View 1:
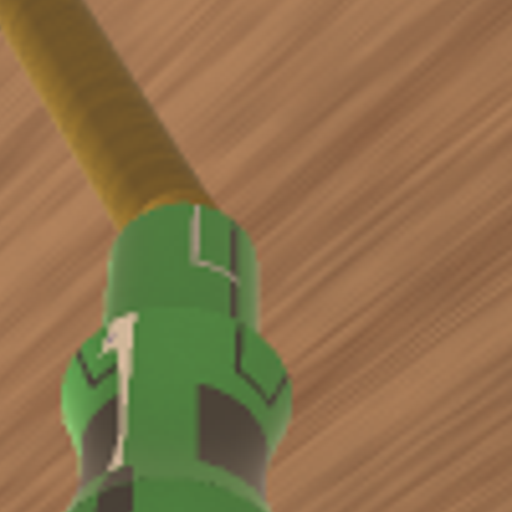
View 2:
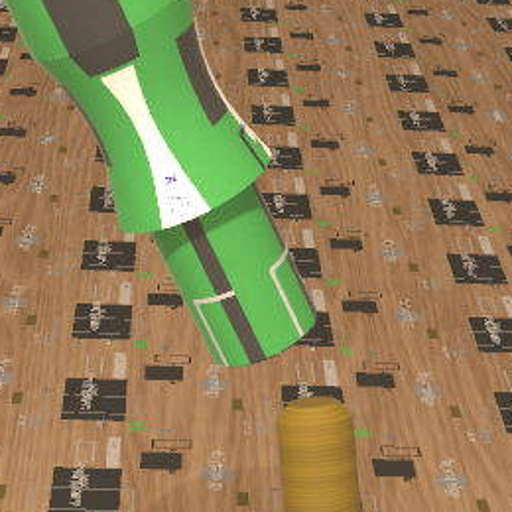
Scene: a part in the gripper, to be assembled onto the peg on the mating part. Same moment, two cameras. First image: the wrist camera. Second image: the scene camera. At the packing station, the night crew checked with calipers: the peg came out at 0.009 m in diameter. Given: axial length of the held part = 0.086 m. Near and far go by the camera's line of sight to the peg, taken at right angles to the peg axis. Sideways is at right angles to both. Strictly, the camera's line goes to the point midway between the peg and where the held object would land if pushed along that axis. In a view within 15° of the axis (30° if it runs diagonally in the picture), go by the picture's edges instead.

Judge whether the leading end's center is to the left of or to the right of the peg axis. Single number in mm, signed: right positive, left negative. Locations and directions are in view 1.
-0.9
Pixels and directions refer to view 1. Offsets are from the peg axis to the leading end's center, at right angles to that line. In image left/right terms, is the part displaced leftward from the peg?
Yes
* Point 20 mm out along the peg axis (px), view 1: (262, 375)
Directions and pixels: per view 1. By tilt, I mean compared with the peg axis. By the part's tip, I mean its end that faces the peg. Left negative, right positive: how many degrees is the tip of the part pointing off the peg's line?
18°
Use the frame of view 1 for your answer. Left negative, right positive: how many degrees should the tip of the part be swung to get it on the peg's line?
-18°
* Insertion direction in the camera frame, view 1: [-0.30, -0.72, 0.62]
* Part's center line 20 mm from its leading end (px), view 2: (192, 185)
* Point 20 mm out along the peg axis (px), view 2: (298, 229)
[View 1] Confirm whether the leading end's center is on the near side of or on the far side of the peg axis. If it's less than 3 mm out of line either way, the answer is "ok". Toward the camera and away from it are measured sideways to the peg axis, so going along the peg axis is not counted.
Near side
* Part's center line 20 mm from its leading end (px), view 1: (175, 404)
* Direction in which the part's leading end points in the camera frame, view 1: [0.09, -0.72, 0.69]
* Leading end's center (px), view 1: (182, 266)
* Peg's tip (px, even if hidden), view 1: (180, 241)
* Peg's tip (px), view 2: (313, 401)
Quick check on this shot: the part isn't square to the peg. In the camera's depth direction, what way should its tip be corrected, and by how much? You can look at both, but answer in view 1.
Toward the camera, 14°
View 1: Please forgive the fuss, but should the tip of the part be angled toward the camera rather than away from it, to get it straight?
Yes
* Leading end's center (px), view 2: (265, 336)
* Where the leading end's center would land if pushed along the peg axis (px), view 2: (272, 404)
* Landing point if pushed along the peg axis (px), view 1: (151, 214)
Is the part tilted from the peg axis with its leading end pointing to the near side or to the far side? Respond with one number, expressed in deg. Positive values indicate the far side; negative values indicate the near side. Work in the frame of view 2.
13
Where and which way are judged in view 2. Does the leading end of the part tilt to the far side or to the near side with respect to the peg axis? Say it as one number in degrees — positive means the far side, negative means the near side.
13
